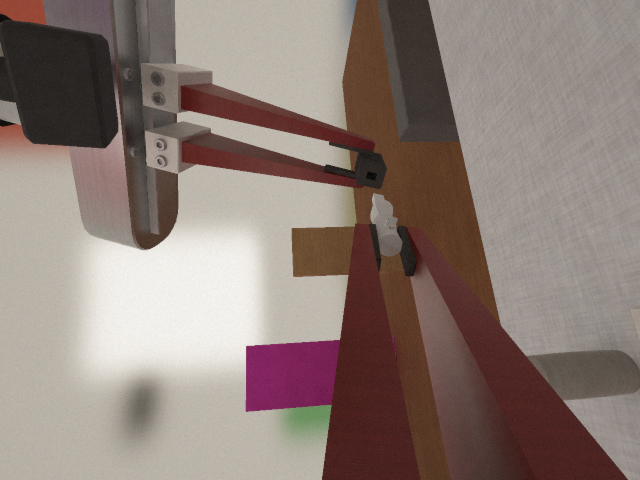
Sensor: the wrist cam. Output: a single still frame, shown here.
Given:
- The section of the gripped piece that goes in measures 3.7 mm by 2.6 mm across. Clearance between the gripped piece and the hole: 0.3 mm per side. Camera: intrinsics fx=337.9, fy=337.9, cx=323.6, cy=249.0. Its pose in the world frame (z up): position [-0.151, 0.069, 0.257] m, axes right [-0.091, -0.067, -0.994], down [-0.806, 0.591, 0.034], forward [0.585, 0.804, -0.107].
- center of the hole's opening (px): [371, 176]
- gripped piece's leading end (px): [377, 197]
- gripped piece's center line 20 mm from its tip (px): [383, 220]
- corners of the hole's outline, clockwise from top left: [367, 171], [377, 173], [375, 180], [365, 178]
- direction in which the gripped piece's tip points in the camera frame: [0.04, -0.50, 0.86]
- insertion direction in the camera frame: [0.04, -0.50, 0.87]
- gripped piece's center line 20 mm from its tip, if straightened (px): [383, 220]
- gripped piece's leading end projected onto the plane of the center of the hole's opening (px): [371, 175]
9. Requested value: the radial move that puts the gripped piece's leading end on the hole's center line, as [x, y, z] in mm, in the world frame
[0.0, 0.1, 0.0]
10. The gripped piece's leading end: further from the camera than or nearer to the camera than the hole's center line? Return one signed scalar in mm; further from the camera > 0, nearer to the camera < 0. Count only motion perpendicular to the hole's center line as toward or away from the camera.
-0.1
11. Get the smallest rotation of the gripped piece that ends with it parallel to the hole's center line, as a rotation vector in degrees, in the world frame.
[0, 0, 0]
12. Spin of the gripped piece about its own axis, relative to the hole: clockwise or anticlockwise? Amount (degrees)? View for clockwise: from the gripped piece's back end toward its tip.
Can't tell exactly from this view: probably between 23 deg clockwise and 6 deg anticlockwise. A closer look or another angle would help.
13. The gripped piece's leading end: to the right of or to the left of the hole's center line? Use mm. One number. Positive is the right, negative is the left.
0.1
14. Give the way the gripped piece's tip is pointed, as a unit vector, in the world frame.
[0.91, 0.40, -0.15]
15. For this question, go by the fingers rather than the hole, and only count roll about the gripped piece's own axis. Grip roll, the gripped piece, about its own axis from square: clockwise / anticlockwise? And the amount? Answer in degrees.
Can't tell exactly from this view: probably between 34 deg clockwise and 5 deg clockwise. A closer look or another angle would help.
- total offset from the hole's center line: 0.1 mm
